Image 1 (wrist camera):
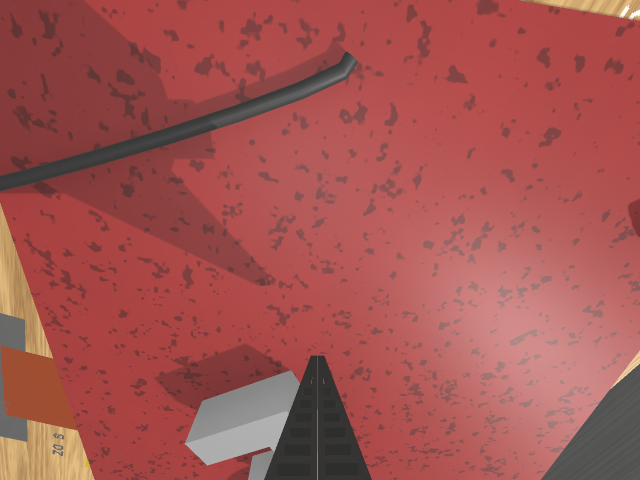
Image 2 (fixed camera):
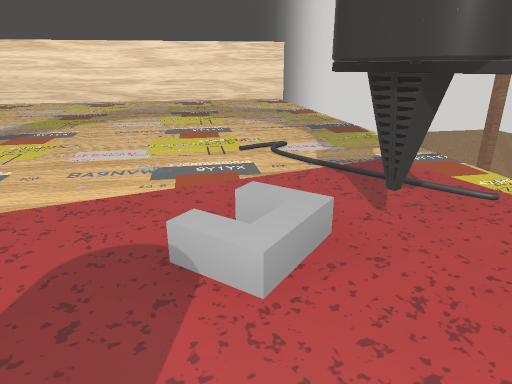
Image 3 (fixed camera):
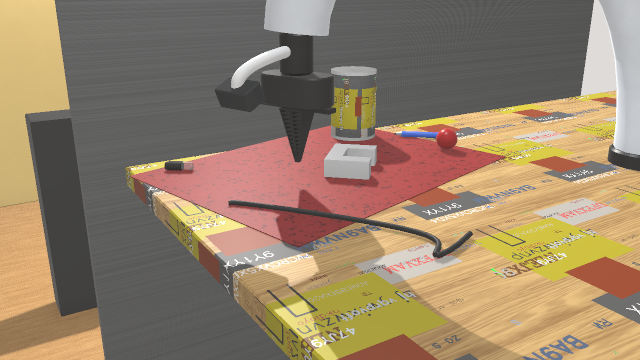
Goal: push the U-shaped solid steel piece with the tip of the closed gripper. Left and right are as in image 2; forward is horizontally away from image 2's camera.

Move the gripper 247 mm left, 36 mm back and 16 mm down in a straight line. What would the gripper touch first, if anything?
The U-shaped solid steel piece
